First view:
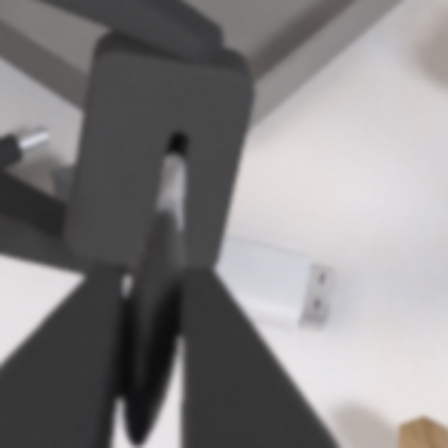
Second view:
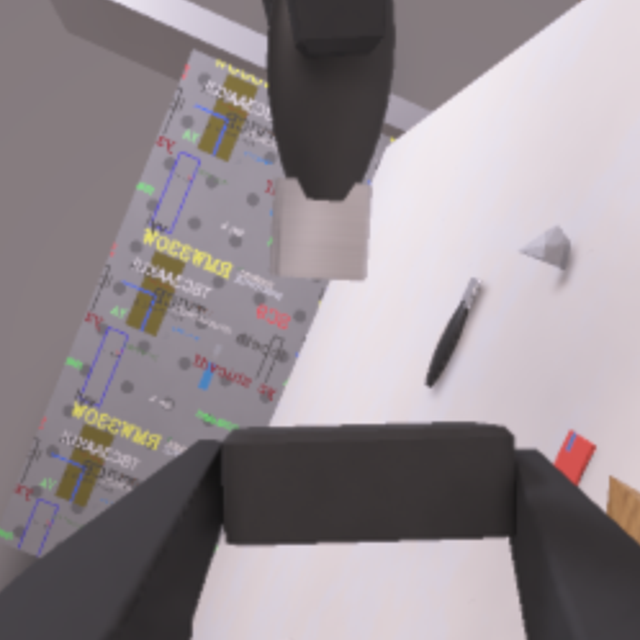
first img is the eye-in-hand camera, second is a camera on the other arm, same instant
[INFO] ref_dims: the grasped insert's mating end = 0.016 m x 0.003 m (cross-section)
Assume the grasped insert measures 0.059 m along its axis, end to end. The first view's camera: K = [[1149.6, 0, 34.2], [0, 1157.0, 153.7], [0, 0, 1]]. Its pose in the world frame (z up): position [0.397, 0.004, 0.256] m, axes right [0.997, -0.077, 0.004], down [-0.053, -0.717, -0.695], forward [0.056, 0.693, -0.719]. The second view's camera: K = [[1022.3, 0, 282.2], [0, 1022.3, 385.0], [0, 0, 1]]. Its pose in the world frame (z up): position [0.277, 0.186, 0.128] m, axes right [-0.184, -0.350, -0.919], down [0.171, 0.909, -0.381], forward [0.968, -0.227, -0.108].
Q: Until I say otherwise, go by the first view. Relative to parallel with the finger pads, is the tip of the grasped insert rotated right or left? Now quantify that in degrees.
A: 3 degrees right
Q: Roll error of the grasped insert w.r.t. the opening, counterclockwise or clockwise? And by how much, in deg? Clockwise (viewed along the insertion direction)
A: 10 degrees counterclockwise
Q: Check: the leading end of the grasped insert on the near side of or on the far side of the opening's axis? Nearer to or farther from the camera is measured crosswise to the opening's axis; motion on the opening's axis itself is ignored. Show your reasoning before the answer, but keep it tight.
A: The first view: tip at (174,196), opening at (172,173)
The second view: tip at (318,278), opening at (357,426)
Let g be the gap along the axis, d the offset away from the first view's camera, and s the offset to the right in the first view
s ≈ 0.1 mm
In the first view it looks 3.8 mm out along the axis: 0.39 g + 0.92 d = 3.8
In the second view it looks 23.7 mm out along the axis: 1.0 g + 0.01 d + 0.03 s = 23.7
Solving: g = 23.8 mm, d = -5.9 mm
=> near side
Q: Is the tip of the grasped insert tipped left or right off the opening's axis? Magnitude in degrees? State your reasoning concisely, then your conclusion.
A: Tip at (174,196)
50 mm back along its center line: (144,374)
If it were straight, that would be at (184,355)
The difference has a component of 41.0 px left
At about 7.76 px/mm, that's 41.0 / 7.76 = 5.3 mm
Its tail end leans asin(5.3 / 50) = 6° that way, so its tip points right
=> 6 degrees right
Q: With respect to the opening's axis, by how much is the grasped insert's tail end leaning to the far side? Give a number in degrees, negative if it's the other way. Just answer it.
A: 3
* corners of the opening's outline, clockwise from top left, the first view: (170,131), (190,134), (174,214), (155,211)
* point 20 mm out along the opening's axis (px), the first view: (175,218)
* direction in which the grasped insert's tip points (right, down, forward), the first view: [0.19, -0.43, 0.88]
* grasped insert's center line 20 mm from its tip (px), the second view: (325,151)
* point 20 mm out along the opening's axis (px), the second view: (354,302)
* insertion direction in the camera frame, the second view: [0.03, 1.00, -0.01]
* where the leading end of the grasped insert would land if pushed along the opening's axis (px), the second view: (322,427)
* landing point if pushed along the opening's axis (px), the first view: (171,144)
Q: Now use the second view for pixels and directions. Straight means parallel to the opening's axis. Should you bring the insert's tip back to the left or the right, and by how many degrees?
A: The right, 5°
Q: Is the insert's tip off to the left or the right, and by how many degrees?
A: The left, 5°
